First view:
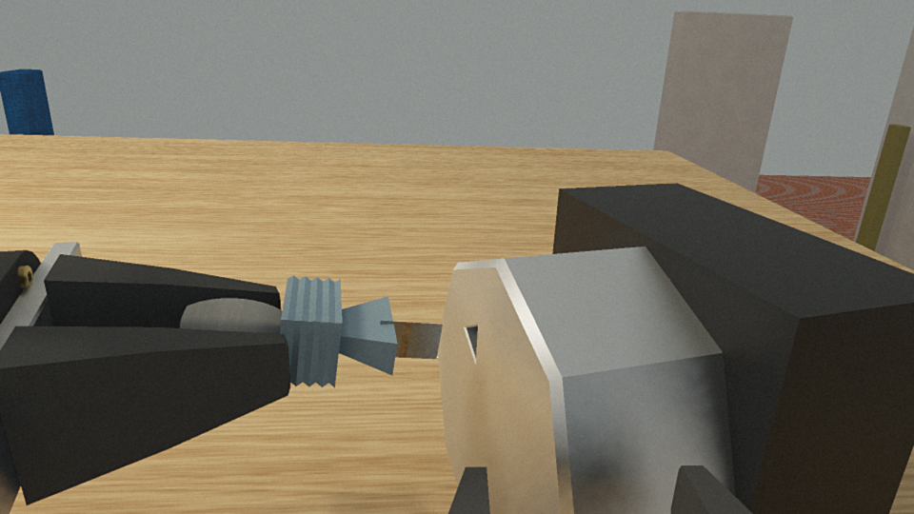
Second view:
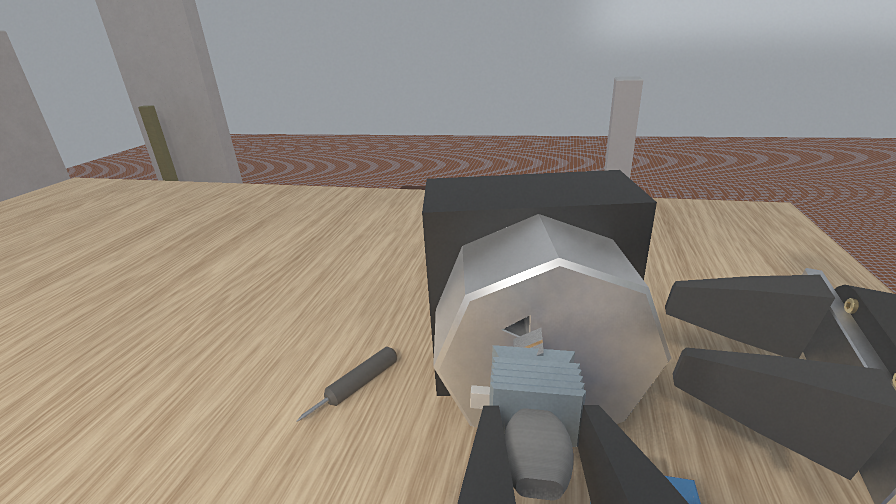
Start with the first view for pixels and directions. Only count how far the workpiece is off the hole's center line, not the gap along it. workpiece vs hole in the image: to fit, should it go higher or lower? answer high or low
low
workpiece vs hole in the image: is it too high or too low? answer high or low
high
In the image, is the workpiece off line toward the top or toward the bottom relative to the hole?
Toward the top
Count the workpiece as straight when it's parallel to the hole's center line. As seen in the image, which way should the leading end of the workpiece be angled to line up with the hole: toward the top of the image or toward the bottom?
top
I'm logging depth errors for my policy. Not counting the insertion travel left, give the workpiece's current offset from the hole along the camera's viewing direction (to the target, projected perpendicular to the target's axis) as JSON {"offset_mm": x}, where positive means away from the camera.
{"offset_mm": -3}
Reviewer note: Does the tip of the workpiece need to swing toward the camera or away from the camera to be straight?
The tip needs to swing 3° away from the camera.
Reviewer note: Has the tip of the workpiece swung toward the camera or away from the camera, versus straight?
The tip has swung 3° toward the camera.
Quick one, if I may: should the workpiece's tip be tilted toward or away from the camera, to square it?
Away
